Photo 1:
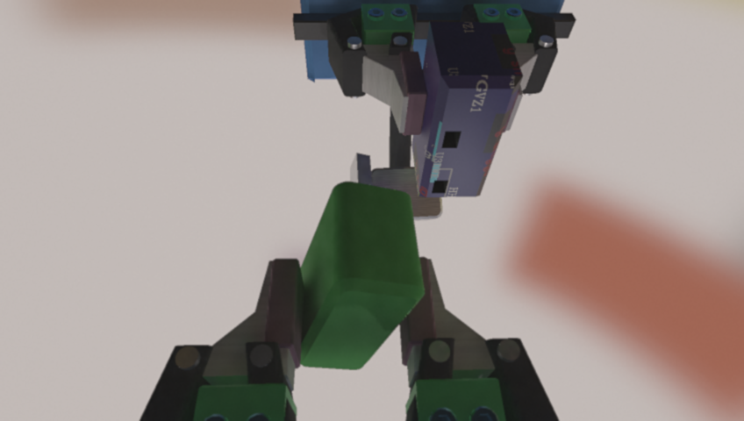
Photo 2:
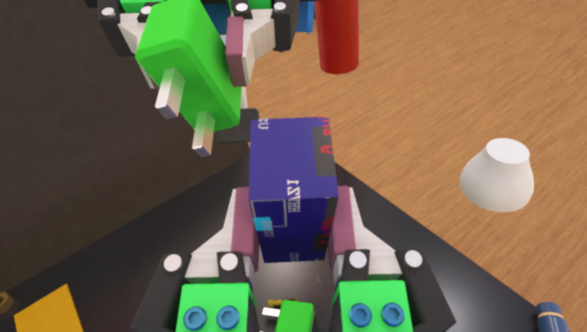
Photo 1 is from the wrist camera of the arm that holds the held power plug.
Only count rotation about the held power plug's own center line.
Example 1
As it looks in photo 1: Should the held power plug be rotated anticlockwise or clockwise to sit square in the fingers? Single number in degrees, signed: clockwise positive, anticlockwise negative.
-17

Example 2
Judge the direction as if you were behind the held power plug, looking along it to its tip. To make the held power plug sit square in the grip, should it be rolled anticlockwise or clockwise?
Anticlockwise

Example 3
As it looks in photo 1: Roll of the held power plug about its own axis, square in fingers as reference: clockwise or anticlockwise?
Clockwise
